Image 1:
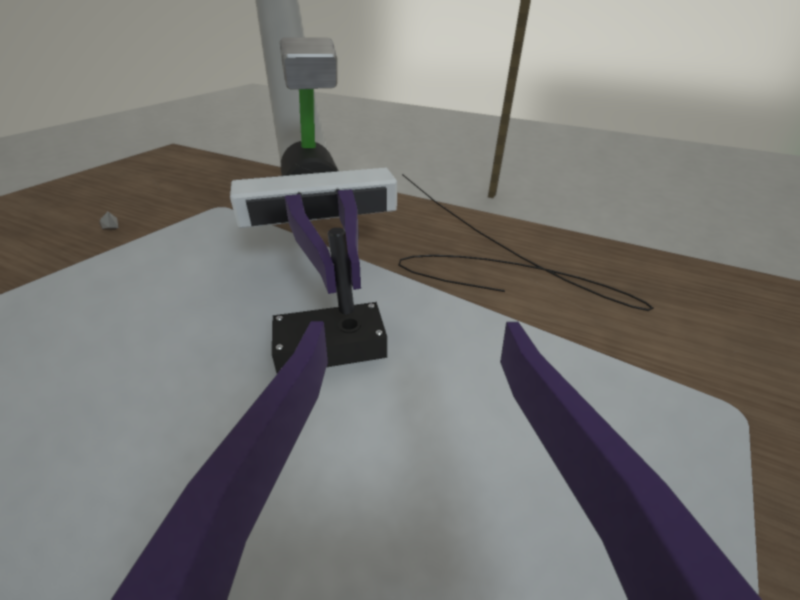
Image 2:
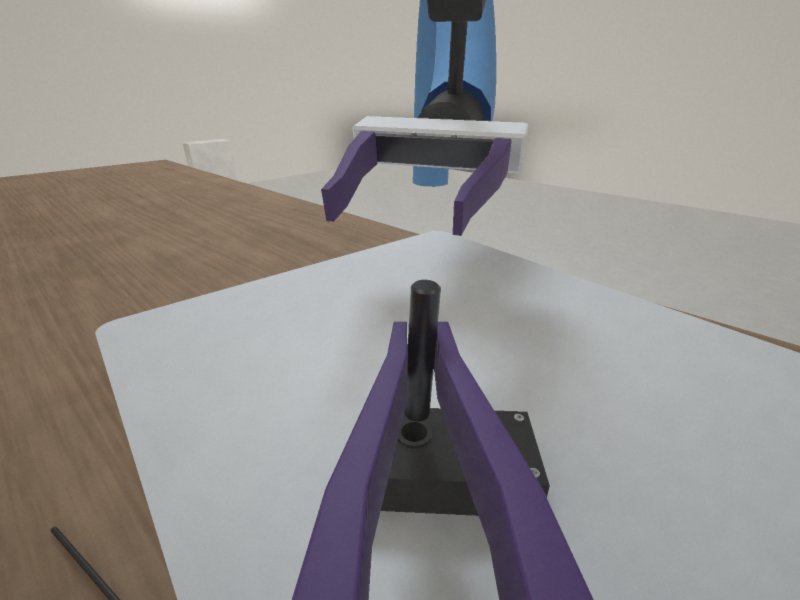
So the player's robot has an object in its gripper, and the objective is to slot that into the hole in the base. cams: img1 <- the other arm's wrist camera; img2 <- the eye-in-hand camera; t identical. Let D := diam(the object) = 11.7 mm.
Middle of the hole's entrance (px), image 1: (349, 323)
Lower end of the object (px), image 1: (346, 310)
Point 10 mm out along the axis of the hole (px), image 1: (348, 314)
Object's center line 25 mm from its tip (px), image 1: (343, 283)
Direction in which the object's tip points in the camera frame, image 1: [0.02, 0.79, 0.62]
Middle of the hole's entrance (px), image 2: (414, 431)
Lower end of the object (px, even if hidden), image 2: (416, 414)
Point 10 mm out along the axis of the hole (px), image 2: (414, 416)
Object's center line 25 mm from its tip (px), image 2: (419, 371)
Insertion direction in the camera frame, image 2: [0.00, 0.88, 0.47]
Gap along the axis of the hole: 12.6 mm
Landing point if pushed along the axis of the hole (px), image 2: (416, 433)
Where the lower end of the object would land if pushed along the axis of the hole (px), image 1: (347, 323)
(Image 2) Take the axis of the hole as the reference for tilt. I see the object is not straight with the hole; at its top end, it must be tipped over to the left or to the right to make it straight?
It must be tipped to the left.
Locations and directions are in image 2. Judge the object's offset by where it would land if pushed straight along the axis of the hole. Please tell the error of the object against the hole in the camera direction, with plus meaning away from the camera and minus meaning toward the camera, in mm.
-1.4 mm
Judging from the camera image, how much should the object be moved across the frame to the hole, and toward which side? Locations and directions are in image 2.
1.1 mm toward the left
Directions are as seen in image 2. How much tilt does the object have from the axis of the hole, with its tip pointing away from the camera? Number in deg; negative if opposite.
+1
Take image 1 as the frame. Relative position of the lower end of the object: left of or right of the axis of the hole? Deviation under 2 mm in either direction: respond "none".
none
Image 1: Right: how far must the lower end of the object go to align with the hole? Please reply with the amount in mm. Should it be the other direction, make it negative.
+1.2
